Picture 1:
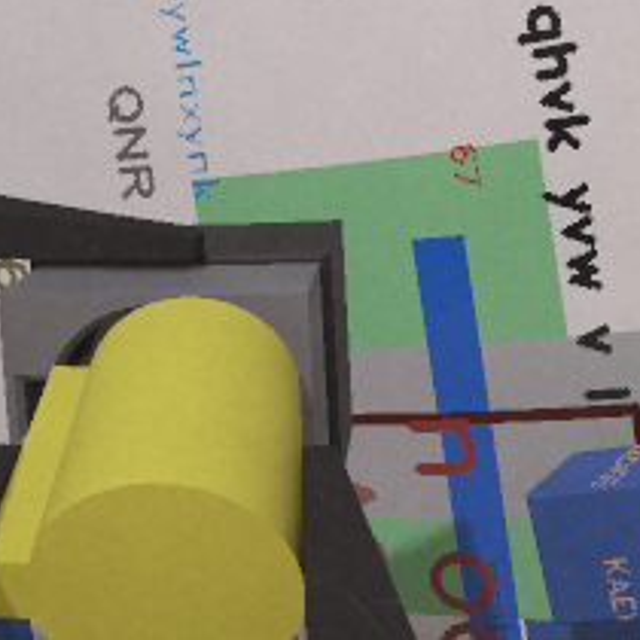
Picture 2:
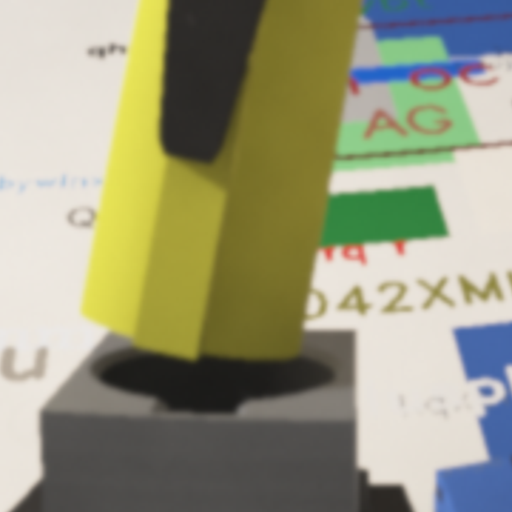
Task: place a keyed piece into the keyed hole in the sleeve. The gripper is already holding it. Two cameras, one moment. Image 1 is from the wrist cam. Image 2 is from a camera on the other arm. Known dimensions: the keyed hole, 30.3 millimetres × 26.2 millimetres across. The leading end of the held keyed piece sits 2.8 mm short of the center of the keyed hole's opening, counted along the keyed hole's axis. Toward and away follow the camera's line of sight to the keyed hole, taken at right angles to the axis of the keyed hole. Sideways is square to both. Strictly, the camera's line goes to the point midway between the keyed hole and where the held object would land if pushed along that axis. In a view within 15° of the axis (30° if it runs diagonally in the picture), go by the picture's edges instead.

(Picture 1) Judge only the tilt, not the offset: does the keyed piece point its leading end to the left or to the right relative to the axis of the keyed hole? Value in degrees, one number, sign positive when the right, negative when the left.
-10

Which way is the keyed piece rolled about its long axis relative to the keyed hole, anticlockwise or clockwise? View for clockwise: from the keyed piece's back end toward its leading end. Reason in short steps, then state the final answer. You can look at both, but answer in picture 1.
Across its leading end, its midline runs from (71, 390) to (317, 388)
Matched to the keyed hole, that would run from (72, 393) to (317, 385)
So it's rolled about 2° clockwise
So: Clockwise

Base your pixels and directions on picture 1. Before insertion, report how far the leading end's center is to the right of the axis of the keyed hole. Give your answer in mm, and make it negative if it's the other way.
+2.4

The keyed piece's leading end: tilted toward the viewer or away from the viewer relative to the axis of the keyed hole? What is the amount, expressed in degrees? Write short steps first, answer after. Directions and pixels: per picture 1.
Leading end at (193, 391)
30 mm back along its center line: (175, 519)
If it were straight, that would be at (143, 472)
The difference has a component of 26.2 px away from the viewer
At about 8.71 px/mm, that's 26.2 / 8.71 = 3.0 mm
Its back end leans asin(3.0 / 30) = 6° that way, so its leading end points toward the viewer
So: Toward, 6 degrees

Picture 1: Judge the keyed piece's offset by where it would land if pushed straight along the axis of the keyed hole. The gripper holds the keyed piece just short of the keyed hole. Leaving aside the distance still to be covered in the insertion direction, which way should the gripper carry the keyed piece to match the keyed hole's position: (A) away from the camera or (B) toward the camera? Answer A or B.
A

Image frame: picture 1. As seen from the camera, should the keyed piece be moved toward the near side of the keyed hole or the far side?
far
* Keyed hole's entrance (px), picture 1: (156, 412)
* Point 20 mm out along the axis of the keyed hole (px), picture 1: (121, 463)
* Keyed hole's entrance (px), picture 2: (216, 367)
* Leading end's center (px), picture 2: (189, 331)
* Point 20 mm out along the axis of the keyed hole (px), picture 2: (213, 191)
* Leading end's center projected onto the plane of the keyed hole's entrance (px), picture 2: (190, 354)
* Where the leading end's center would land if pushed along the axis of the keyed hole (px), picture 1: (197, 385)

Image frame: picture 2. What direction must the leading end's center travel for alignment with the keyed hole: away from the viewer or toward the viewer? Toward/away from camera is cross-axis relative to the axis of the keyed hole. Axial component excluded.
Toward

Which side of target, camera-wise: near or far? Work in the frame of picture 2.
Far.
